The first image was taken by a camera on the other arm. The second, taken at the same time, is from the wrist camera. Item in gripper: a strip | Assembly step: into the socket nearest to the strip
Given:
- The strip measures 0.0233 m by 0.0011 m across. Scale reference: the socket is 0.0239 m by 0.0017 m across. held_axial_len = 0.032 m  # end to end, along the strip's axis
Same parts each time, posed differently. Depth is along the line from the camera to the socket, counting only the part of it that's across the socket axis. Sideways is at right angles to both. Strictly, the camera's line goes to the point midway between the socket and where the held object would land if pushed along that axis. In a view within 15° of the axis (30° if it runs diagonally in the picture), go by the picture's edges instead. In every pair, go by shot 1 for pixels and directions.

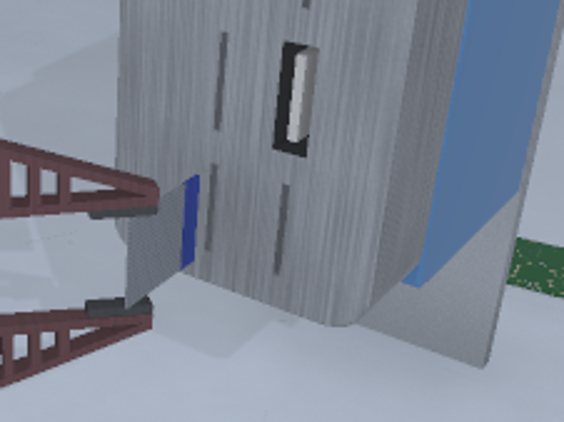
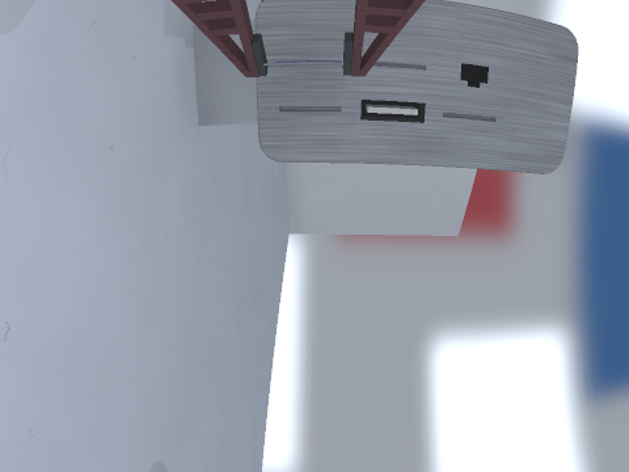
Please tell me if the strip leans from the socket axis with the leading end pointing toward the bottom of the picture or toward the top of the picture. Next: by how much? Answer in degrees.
0 degrees
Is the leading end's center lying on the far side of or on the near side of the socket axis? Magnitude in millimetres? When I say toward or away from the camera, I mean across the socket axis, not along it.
Far side, 0.1 mm
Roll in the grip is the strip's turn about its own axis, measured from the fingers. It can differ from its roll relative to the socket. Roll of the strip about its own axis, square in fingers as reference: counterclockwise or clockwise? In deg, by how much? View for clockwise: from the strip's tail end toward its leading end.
0 degrees
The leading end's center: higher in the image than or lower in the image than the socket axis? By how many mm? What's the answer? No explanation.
Higher, 0.1 mm
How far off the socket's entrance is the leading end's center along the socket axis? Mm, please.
2.5 mm

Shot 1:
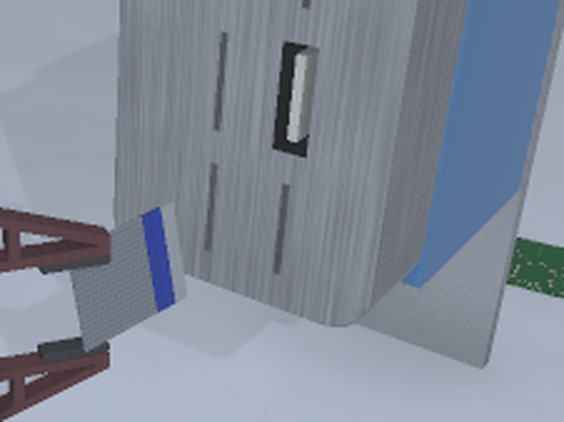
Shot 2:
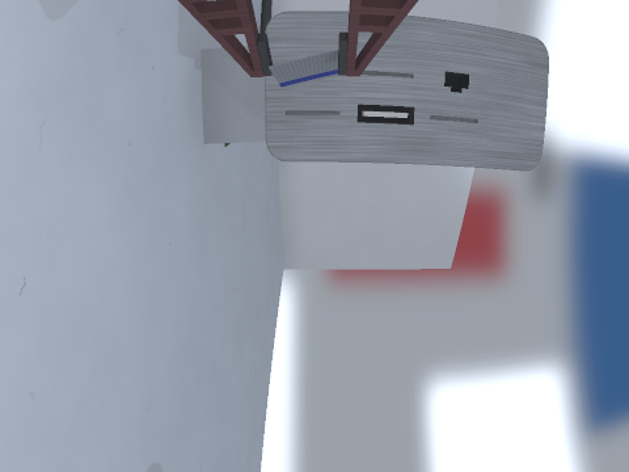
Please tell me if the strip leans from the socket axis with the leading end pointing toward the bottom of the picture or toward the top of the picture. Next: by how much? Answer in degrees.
Down, 6 degrees
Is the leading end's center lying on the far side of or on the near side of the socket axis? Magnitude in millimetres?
Near side, 3.9 mm
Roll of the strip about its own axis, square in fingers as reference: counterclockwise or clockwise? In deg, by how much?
Counterclockwise, 14 degrees
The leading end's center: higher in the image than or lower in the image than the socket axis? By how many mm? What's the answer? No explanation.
Lower, 3.6 mm
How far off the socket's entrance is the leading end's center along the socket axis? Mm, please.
22.6 mm

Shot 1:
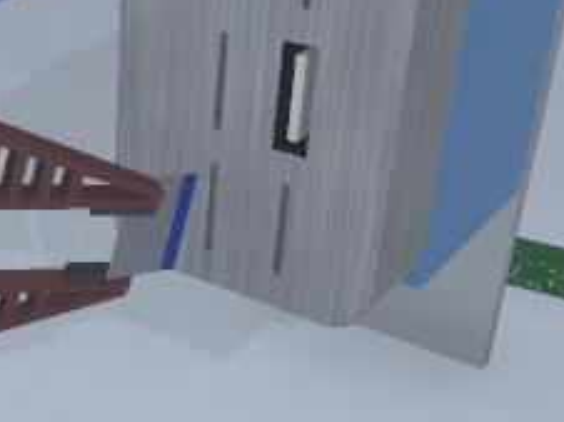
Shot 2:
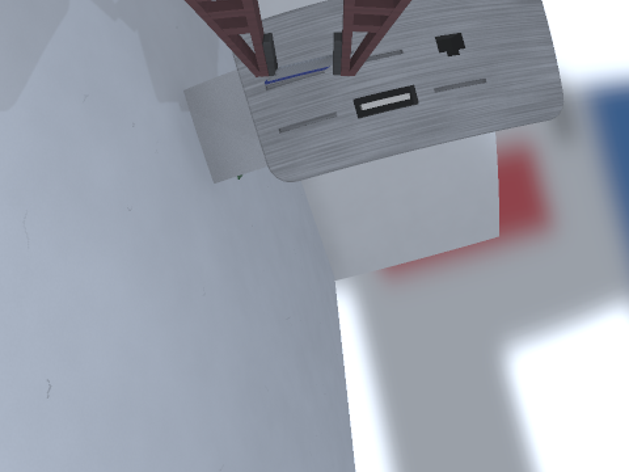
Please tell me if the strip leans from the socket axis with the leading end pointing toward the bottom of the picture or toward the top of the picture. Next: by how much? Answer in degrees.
Down, 13 degrees
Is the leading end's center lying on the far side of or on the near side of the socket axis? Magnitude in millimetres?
Near side, 0.1 mm
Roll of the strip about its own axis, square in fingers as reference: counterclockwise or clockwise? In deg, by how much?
Counterclockwise, 17 degrees
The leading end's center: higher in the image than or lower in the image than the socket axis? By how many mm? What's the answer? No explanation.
Higher, 0.1 mm
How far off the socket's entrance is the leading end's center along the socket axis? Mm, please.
8.4 mm

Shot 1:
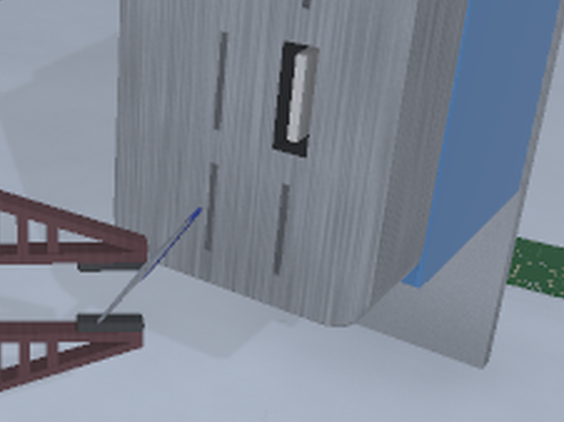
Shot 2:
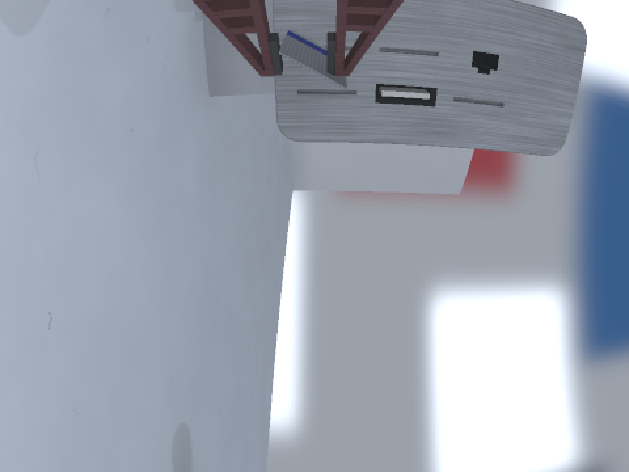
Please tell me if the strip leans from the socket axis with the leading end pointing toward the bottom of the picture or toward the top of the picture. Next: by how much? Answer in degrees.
Up, 6 degrees
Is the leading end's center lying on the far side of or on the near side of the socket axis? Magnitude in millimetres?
Far side, 4.4 mm
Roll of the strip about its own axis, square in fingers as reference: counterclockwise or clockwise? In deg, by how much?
Clockwise, 31 degrees
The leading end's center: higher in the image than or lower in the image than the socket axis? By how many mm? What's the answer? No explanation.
Lower, 0.8 mm
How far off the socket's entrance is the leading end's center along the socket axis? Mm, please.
8.7 mm

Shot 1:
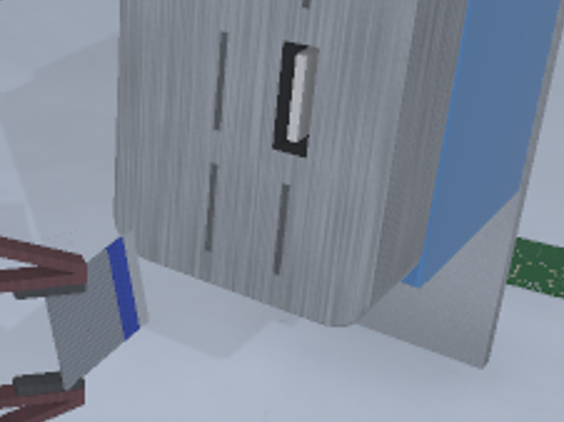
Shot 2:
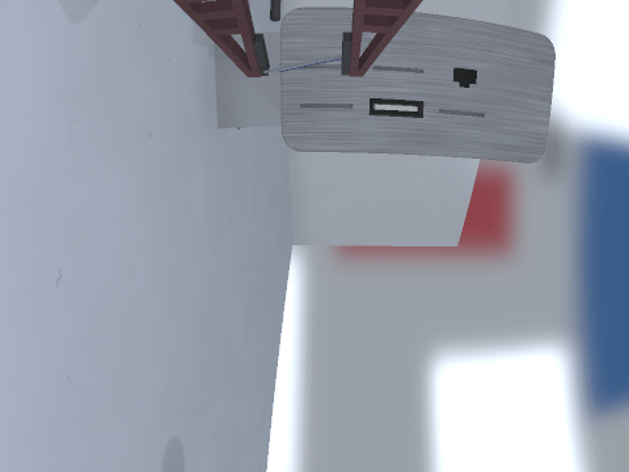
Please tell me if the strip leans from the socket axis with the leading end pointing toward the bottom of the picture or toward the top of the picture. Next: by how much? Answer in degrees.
Up, 3 degrees
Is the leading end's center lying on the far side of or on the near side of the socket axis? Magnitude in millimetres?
Far side, 3.9 mm
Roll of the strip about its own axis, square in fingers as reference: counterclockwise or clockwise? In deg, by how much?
Counterclockwise, 12 degrees
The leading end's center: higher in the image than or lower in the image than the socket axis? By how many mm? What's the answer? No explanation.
Lower, 3.4 mm
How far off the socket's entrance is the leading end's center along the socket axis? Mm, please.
29.9 mm
